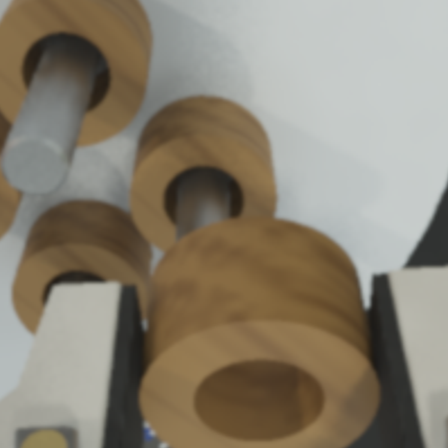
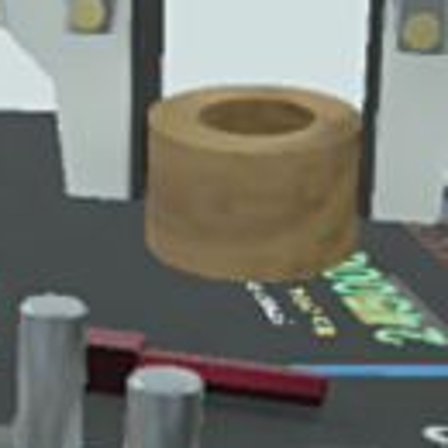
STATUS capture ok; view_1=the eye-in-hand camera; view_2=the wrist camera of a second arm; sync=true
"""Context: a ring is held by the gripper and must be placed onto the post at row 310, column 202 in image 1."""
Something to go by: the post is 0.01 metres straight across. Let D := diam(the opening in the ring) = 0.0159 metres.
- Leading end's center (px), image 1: [254, 296]
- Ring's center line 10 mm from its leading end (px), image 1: [256, 352]
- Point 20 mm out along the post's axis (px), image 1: [201, 397]
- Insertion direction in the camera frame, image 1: [0.01, -0.56, 0.83]
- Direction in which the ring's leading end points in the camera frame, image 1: [0.02, -0.67, 0.74]
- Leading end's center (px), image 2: [251, 241]
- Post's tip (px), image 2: [166, 377]
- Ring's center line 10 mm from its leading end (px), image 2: [253, 173]
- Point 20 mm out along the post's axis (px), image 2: [174, 232]
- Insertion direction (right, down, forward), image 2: [-0.04, 0.96, 0.29]
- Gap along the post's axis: 16.0 mm
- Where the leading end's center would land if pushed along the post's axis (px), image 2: [243, 352]
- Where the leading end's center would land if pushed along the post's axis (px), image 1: [249, 232]
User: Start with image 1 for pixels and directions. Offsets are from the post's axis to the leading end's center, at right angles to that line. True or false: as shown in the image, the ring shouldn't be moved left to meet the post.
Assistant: False
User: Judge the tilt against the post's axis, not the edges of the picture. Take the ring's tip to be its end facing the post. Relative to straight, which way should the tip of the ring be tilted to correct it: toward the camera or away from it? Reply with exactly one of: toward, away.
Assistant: away
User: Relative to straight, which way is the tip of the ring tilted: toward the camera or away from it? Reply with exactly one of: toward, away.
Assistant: toward
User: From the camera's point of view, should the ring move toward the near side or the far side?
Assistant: Toward the far side.
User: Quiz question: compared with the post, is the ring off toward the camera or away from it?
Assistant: Toward it
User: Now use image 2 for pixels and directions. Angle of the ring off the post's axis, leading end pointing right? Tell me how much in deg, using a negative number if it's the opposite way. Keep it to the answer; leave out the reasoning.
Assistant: 2
